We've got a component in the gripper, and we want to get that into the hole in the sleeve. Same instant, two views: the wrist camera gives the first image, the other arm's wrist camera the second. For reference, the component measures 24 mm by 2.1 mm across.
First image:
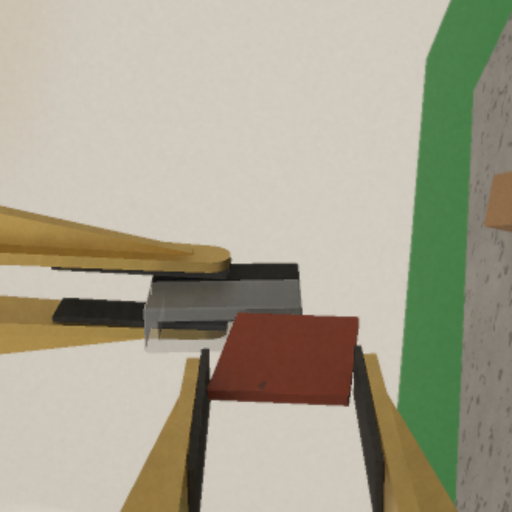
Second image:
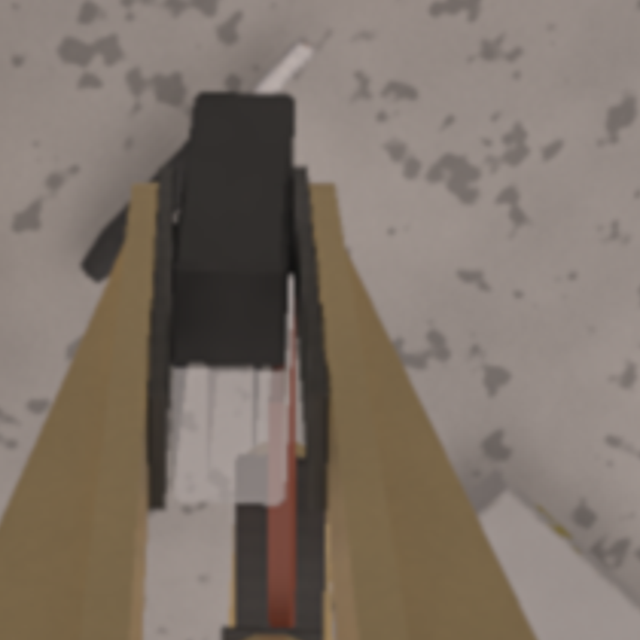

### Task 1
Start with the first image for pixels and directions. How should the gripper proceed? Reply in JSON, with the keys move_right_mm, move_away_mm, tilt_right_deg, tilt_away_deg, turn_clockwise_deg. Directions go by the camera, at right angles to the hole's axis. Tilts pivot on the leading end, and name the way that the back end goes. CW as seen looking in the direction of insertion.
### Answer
{"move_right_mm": -14.8, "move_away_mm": 4.3, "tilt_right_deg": 8, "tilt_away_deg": 1, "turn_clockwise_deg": 0}

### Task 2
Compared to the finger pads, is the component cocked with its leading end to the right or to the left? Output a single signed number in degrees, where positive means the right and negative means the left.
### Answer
+8
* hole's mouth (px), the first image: (223, 330)
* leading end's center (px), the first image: (298, 319)
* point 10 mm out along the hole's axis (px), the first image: (221, 352)
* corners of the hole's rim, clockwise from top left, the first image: (158, 322), (288, 319), (288, 337), (159, 340)
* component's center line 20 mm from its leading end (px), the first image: (286, 365)
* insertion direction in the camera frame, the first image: [-0.04, -0.28, 0.96]
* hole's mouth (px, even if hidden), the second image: (236, 396)
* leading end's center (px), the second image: (283, 344)
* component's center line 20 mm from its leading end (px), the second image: (283, 523)
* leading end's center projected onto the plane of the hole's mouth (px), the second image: (283, 309)
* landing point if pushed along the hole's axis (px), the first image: (297, 310)

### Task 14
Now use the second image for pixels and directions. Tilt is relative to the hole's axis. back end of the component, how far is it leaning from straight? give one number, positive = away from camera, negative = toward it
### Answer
-8°

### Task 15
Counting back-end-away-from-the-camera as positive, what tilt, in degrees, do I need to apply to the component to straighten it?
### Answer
8 degrees

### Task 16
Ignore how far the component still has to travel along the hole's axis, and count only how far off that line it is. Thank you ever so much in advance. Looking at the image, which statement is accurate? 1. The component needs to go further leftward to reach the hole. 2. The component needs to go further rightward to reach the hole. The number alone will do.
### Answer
1

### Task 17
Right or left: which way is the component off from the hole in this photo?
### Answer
It's off to the right.
